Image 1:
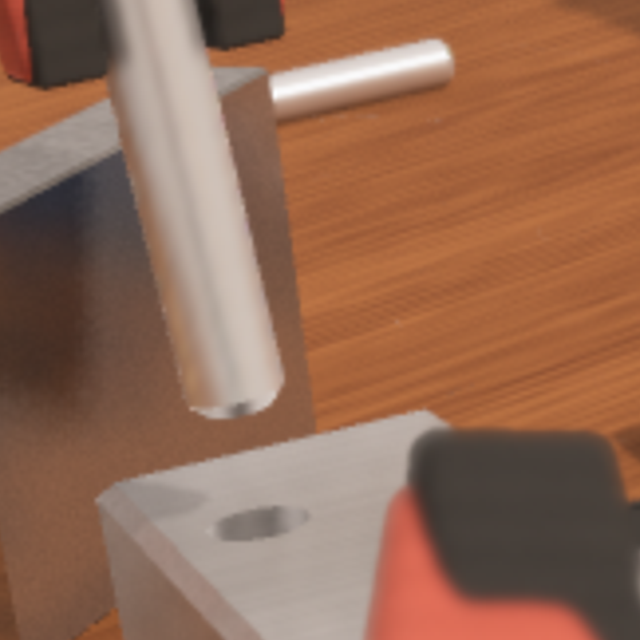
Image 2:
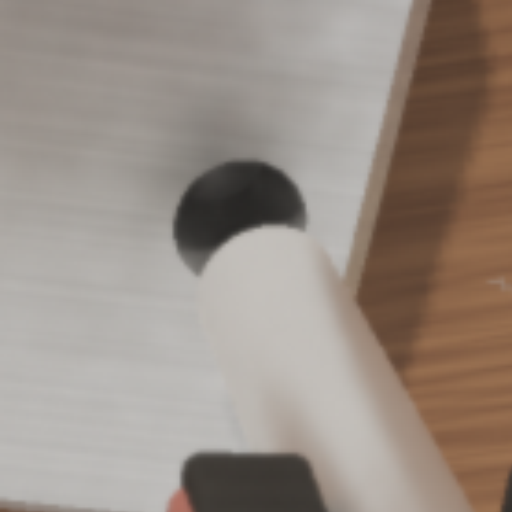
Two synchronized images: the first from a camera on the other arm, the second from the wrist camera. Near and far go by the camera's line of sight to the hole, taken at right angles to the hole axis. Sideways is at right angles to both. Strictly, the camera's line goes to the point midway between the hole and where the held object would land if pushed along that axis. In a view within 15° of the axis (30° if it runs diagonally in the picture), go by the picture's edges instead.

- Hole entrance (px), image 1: (258,523)
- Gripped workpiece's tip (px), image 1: (239,408)
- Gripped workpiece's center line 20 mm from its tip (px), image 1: (189,201)
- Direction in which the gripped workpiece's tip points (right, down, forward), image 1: [0.23, 0.91, 0.34]
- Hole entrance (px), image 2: (240,225)
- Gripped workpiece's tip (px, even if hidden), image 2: (262,282)
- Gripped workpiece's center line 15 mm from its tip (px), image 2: (309,383)
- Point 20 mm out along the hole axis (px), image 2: (280,333)
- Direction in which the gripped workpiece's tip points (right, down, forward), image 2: [-0.08, -0.57, 0.82]
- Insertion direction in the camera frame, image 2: [-0.02, -0.54, 0.84]
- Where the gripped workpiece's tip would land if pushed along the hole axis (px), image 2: (240,224)
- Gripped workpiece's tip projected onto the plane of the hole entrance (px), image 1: (258,523)
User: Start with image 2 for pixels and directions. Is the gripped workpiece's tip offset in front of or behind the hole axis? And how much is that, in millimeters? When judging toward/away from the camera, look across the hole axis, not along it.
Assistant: 0.0 mm
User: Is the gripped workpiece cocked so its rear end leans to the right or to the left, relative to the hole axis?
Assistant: Right
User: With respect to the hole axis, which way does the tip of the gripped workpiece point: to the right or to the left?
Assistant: Left
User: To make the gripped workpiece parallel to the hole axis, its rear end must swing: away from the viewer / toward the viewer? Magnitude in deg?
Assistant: 3.5° toward
